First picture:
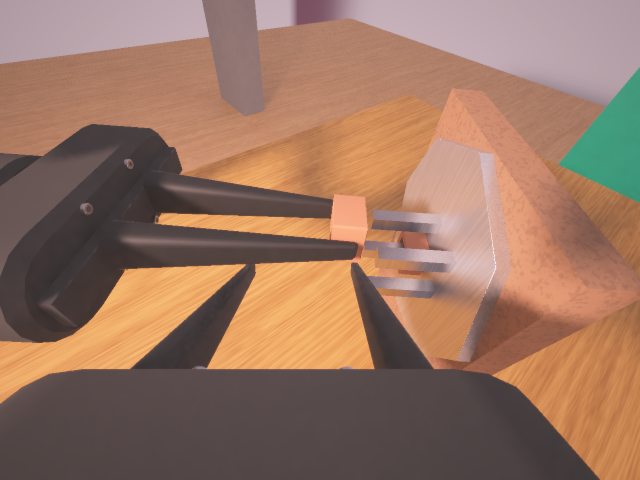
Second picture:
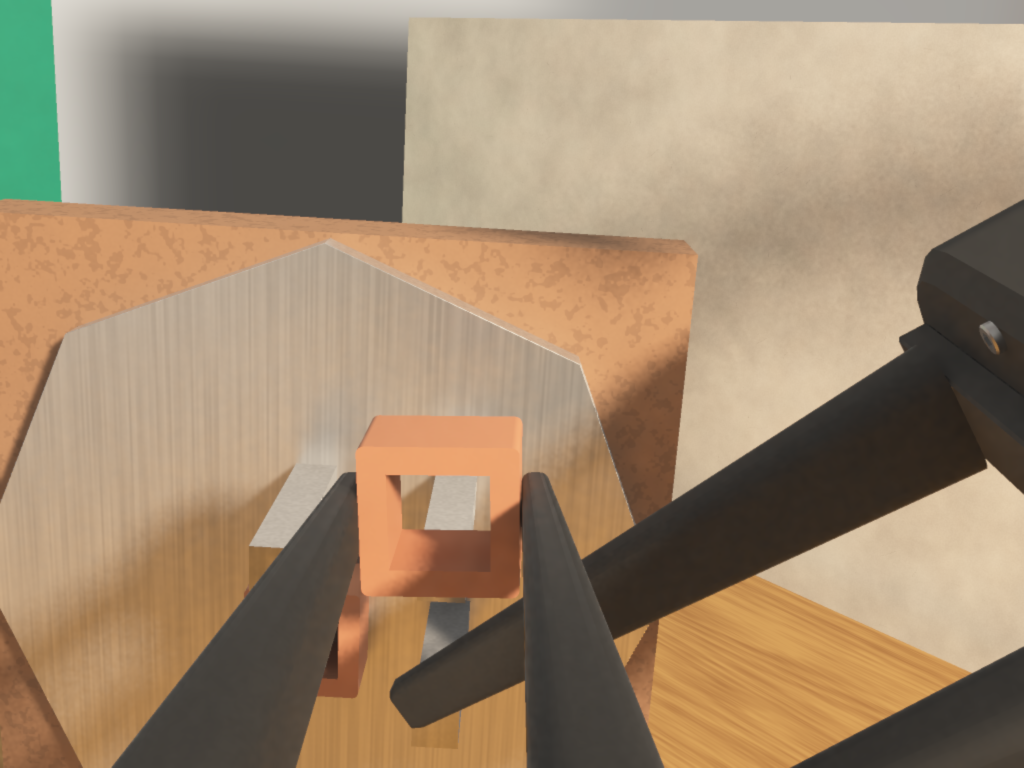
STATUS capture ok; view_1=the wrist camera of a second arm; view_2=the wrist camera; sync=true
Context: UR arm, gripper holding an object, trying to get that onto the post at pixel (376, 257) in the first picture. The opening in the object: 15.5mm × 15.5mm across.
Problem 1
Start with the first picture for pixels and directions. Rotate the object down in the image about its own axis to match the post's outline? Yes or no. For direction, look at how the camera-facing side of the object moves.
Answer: yes
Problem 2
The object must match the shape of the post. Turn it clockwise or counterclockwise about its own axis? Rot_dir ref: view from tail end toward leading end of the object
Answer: clockwise
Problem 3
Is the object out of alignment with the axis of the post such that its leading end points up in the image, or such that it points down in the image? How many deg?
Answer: down, 1 degree
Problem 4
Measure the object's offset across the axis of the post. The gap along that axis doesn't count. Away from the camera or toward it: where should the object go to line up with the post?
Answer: Away from it
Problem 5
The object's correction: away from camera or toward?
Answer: Away from the camera.
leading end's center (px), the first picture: x=362, y=229
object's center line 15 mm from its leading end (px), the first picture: x=332, y=227
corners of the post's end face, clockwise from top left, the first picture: x=377, y=246, x=378, y=258, x=375, y=268, x=373, y=255
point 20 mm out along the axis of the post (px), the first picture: x=341, y=254
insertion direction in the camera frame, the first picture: [1.00, 0.07, 0.03]
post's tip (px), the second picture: x=442, y=579
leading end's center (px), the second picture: x=448, y=486
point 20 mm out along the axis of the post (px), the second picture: x=433, y=634
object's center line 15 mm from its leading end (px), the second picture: x=439, y=522
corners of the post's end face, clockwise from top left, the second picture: x=418, y=555, x=467, y=558, x=465, y=603, x=416, y=600
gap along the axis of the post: 12 mm
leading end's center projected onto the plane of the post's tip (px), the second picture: x=452, y=460
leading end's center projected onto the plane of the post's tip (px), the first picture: x=386, y=231
